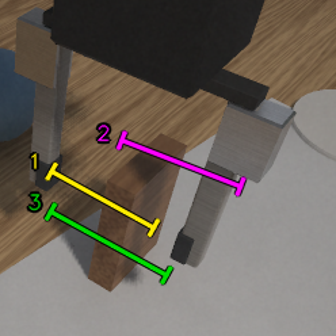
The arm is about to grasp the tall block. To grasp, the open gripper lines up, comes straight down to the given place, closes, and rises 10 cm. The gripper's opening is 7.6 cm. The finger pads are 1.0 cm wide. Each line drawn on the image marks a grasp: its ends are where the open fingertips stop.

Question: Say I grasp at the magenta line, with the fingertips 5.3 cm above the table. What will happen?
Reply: The fingers miss it, and close on air.
